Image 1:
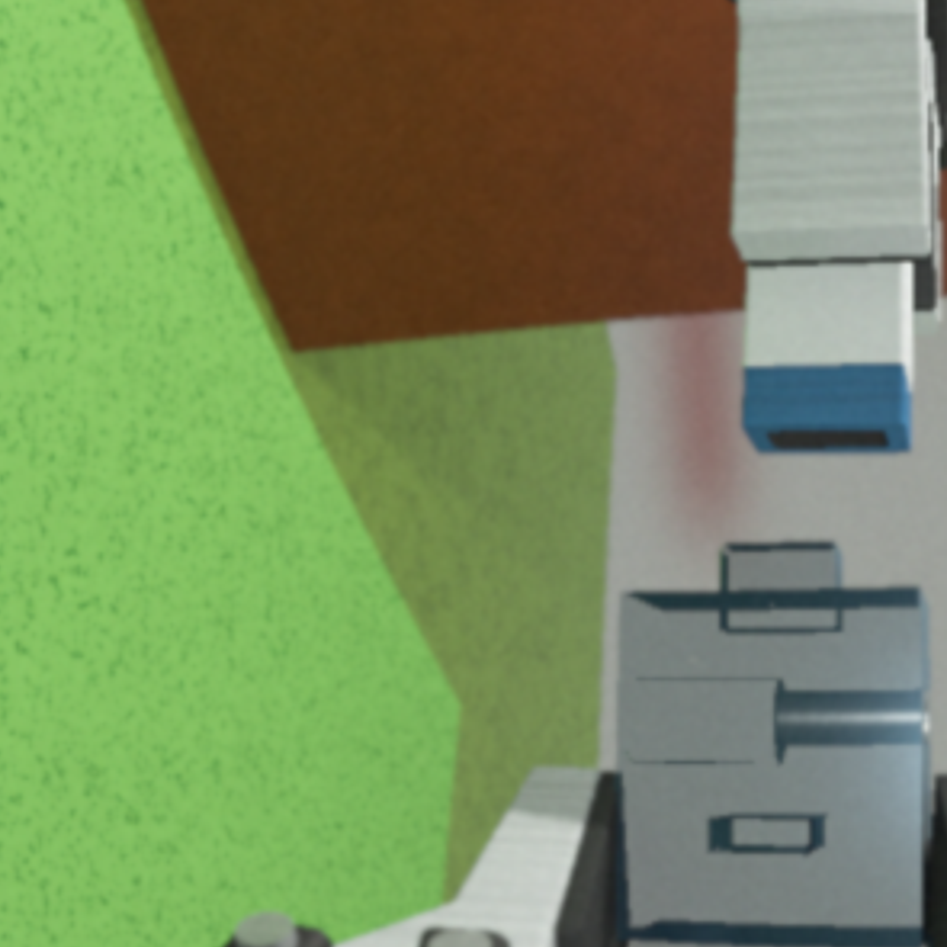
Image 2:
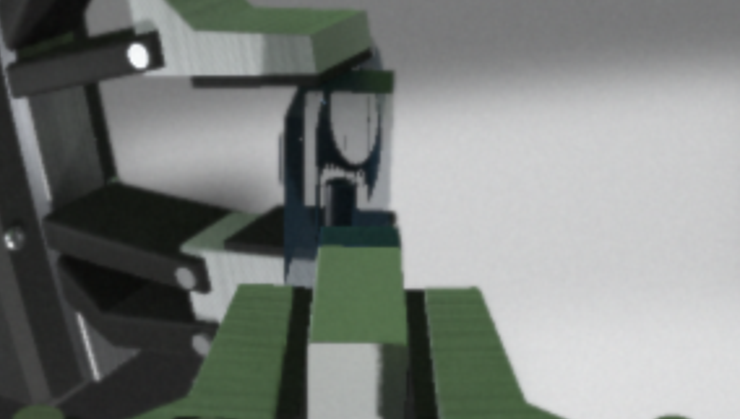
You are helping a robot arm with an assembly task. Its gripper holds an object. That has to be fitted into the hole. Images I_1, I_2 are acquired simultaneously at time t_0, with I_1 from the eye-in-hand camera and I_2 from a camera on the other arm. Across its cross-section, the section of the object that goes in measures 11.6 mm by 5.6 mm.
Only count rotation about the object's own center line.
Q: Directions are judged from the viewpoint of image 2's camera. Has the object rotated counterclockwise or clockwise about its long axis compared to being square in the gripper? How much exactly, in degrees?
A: Clockwise, 10°

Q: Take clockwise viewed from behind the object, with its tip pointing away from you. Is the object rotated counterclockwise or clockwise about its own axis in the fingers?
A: Counterclockwise

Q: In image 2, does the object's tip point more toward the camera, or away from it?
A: Toward

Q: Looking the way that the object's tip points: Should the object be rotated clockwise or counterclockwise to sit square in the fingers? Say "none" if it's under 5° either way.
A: Clockwise

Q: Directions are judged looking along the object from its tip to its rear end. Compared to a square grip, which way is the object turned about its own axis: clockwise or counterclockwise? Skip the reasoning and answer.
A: Clockwise
